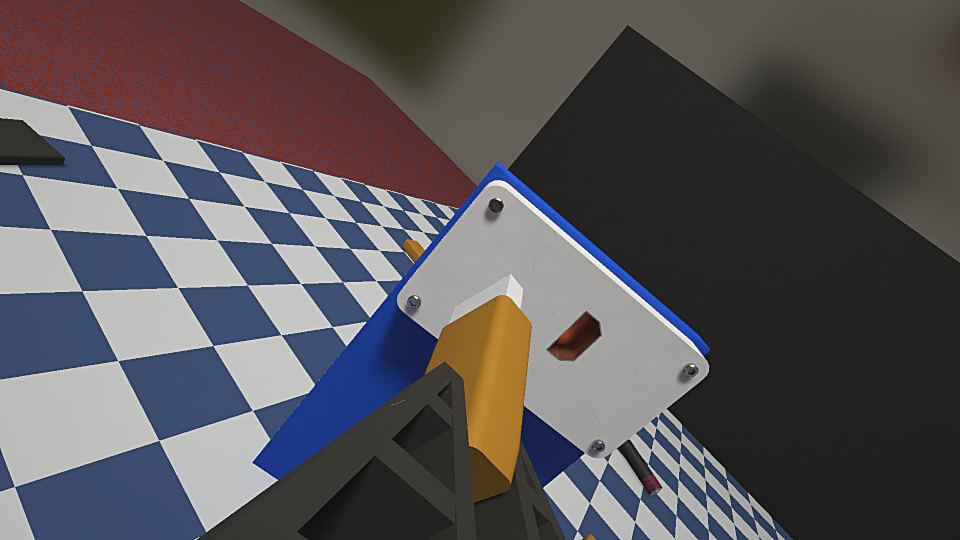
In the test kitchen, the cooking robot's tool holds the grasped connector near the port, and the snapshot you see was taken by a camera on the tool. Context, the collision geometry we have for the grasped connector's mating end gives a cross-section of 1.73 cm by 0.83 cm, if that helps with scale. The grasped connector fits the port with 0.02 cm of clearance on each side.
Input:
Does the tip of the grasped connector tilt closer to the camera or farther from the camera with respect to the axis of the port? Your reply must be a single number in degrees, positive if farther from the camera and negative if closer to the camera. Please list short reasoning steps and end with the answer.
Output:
Tip at [492, 302]
30 mm back along its center line: [470, 388]
If it were straight, that would be at [481, 366]
The difference has a component of 23.2 px farther from the camera
At about 4.77 px/mm, that's 23.2 / 4.77 = 4.9 mm
Its back end leans asin(4.9 / 30) = 9° that way, so its tip points closer to the camera
=> -9
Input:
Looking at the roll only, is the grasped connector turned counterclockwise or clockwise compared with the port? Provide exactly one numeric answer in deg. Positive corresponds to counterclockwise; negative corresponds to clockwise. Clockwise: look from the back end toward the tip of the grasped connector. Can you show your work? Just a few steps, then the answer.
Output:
Across its tip, its midline runs from [482, 290] to [502, 314]
Matched to the port, that would run from [479, 292] to [505, 312]
So it's rolled about 14° clockwise
=> -14
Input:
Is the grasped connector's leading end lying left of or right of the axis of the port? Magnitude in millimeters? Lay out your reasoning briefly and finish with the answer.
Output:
Tip at [492, 302], port at [576, 339]
Gap along the axis ≈ 26.9 mm
Pushed straight in, it lands at [498, 268]
Its miss has a component of 72.6 px left
Scale that way ≈ 3.27 px/mm
Offset = 72.6 / 3.27 = 22.2 mm
=> Left, 22.2 mm
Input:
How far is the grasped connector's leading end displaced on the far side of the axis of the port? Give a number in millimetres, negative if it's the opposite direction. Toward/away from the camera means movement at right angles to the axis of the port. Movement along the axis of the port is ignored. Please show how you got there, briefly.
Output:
Tip at [492, 302], port at [576, 339]
Gap along the axis ≈ 26.9 mm
Pushed straight in, it lands at [498, 268]
Its miss has a component of 75.8 px closer to the camera
Scale that way ≈ 3.0 px/mm
Offset = 75.8 / 3.0 = 25.3 mm
=> -25.3
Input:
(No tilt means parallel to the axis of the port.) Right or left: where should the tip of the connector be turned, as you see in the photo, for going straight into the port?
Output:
left
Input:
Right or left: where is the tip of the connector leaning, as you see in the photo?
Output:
right
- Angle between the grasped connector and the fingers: 12 degrees
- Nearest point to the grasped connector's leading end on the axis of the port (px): [588, 388]
